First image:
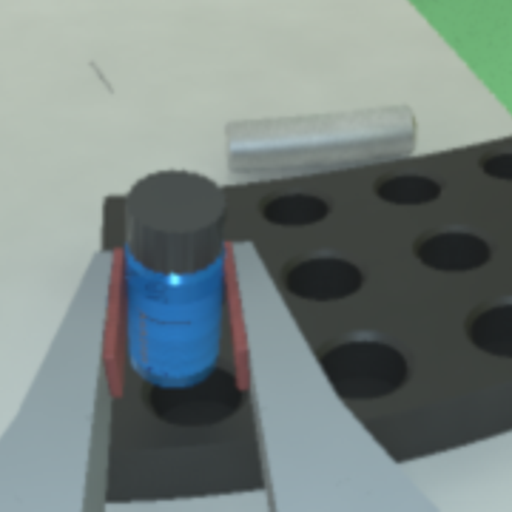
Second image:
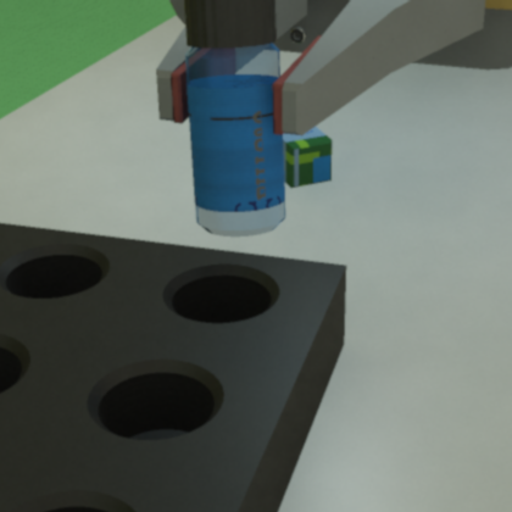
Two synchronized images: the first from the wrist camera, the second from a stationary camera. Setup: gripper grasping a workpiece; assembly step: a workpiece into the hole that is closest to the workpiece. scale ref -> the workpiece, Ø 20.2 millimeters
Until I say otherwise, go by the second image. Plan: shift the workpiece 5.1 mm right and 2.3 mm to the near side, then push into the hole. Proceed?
No. That move goes the wrong way. Tilt the workpiece's top 11° to the near side, pivoting on its lower end. Shift the workpiece 5.1 mm left and 2.3 mm to the near side. Then guide it straight in.
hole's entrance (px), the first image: (195, 389)
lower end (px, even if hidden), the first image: (173, 358)
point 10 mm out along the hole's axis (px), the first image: (192, 362)
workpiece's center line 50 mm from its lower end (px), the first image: (176, 209)
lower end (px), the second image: (241, 226)
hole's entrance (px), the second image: (221, 292)
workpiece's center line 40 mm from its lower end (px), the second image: (232, 46)
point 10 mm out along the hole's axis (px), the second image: (219, 254)
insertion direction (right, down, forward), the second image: [0.01, 0.87, 0.50]
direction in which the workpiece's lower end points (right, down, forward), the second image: [0.04, 0.95, 0.32]
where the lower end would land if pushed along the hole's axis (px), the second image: (243, 286)
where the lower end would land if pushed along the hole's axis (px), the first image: (179, 400)

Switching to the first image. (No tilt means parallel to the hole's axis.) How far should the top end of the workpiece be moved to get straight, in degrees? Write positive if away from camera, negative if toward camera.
+10°

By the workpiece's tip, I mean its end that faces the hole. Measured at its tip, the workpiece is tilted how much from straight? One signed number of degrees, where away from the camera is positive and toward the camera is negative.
+10°

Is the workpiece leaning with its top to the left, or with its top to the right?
Top to the right

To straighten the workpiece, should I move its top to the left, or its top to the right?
Top to the left
